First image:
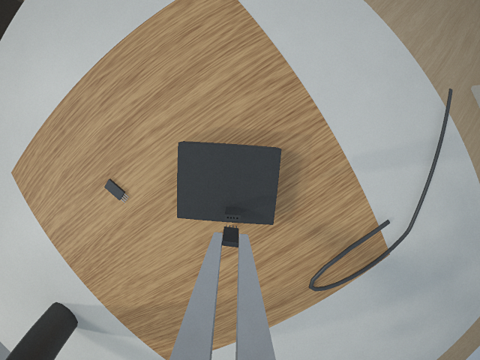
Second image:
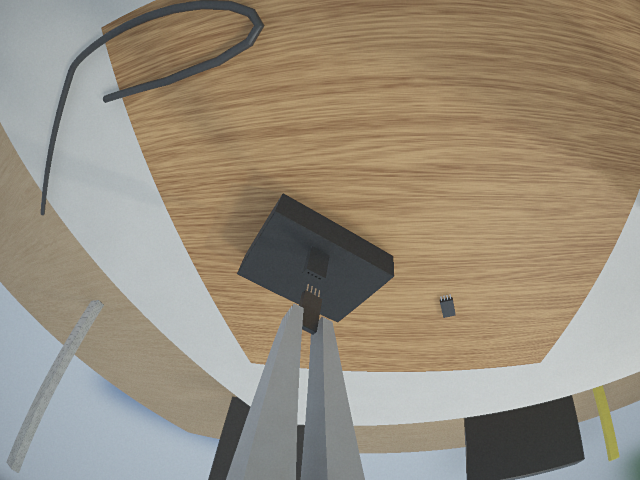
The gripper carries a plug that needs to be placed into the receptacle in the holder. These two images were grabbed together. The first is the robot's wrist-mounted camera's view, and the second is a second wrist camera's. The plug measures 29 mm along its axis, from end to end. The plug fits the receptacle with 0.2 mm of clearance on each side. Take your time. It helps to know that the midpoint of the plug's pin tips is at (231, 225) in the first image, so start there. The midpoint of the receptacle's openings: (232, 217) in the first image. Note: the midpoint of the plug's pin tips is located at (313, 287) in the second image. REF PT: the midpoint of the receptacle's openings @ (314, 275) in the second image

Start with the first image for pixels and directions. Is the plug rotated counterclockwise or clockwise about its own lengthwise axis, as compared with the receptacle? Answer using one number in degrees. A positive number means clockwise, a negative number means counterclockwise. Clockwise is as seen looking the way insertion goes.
4

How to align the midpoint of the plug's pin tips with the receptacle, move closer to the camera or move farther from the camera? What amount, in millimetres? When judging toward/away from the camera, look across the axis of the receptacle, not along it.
closer, 2.3 mm

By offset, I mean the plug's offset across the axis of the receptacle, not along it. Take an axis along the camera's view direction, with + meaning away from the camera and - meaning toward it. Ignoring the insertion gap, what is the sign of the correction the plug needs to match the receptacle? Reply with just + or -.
-
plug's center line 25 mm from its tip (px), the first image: (230, 241)
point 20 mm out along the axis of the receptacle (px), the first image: (231, 227)
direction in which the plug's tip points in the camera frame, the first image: [-0.01, -0.25, 0.97]
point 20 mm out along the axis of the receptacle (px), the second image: (308, 302)
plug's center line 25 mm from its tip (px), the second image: (306, 323)
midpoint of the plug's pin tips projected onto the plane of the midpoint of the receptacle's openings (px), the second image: (316, 274)
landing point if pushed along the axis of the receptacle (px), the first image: (231, 220)
